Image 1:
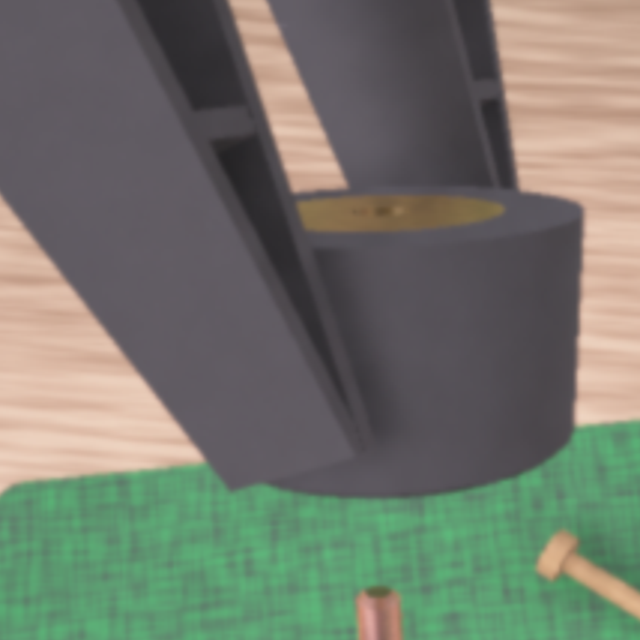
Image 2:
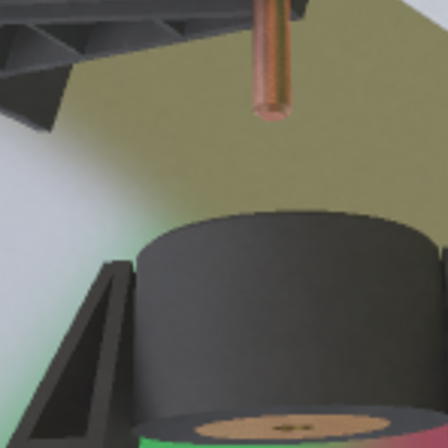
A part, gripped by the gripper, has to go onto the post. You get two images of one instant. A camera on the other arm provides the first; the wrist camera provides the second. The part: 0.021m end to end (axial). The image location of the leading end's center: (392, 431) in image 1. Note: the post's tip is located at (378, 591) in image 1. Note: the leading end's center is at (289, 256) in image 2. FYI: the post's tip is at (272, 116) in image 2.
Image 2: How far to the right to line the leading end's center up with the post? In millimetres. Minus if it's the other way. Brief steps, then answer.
Leading end at (289, 256), post at (272, 116)
Gap along the axis ≈ 18.1 mm
Pushed straight on, it lands at (286, 122)
Its miss has a component of 13.5 px to the right
Scale that way ≈ 7.76 px/mm
Offset = 13.5 / 7.76 = 1.7 mm
So: -1.7
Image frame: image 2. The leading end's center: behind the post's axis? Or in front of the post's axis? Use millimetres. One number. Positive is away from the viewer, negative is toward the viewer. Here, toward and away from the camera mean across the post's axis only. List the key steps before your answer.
Image 2: leading end at (289, 256), post at (272, 116)
Image 1: leading end at (392, 431), post at (378, 591)
Let g be the gap along the axis, d the offset away from image 2's camera, and s the offset to the right in image 2
s ≈ 1.7 mm
In image 2 it looks 17.3 mm out along the axis: 0.91 g + 0.41 d = 17.3
In image 1 it looks 2.5 mm across the axis (right is positive): 0.84 d + 0.54 s = 2.5
Solving: g = 18.2 mm, d = 1.9 mm
So: +1.9
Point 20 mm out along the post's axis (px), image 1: (367, 415)
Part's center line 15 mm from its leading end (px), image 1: (384, 277)
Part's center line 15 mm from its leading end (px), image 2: (292, 377)
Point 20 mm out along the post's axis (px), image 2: (275, 267)
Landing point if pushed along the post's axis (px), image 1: (400, 588)
